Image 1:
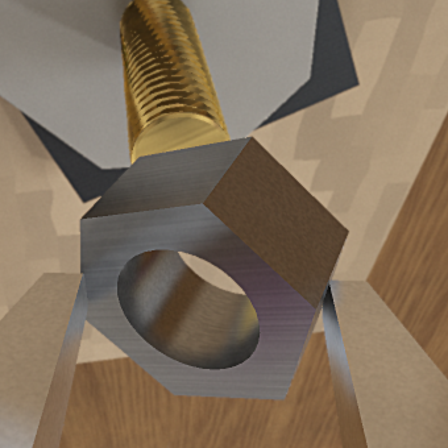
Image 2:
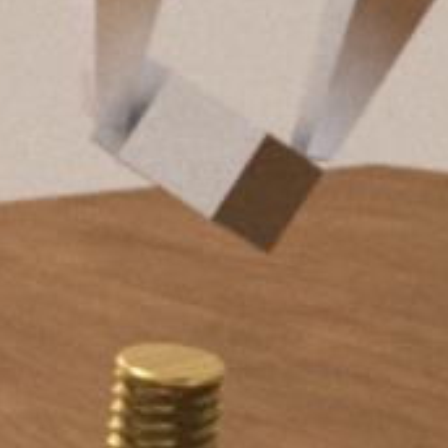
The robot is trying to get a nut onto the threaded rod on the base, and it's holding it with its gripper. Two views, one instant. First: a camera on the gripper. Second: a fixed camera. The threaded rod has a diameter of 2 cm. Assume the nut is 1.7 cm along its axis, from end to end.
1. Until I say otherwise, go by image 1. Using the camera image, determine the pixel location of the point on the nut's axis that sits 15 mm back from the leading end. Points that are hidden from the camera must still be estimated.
(192, 303)

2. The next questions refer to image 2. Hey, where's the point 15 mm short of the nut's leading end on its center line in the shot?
(226, 121)

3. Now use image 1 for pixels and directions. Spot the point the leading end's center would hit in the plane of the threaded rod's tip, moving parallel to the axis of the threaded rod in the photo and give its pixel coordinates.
(205, 136)

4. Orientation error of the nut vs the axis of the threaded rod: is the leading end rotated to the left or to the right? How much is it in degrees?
Right, 29.5 degrees

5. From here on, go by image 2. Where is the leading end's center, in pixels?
(177, 196)

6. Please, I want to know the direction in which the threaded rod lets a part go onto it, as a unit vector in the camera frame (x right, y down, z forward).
[-0.07, 0.95, 0.31]

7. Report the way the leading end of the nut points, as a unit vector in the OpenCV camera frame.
[-0.54, 0.83, 0.12]

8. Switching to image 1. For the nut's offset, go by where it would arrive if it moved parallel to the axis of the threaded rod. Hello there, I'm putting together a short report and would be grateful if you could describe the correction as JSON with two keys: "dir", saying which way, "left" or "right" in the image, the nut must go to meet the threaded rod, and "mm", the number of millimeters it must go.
{"dir": "left", "mm": 5}

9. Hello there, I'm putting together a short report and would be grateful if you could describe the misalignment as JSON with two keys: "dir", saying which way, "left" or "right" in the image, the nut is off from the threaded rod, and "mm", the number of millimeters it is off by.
{"dir": "right", "mm": 5}

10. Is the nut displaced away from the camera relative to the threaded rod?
No

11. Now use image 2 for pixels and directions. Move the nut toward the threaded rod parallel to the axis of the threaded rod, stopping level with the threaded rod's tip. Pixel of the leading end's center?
(159, 370)

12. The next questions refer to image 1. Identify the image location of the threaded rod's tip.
(182, 160)

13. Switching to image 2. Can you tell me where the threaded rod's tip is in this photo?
(172, 360)

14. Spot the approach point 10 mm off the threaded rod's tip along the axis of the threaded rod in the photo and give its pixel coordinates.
(177, 306)

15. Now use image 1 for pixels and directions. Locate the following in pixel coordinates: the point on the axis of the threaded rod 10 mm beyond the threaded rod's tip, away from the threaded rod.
(188, 190)

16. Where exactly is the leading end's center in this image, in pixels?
(232, 240)

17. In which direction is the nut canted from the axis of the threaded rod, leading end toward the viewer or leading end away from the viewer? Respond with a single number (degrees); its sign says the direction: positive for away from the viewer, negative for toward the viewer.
6.3

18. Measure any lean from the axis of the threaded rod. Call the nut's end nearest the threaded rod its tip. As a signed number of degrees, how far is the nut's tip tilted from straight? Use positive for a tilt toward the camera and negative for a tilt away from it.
-6.3°

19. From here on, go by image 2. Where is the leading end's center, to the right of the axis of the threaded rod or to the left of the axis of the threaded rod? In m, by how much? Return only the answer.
Left, 0.002 m
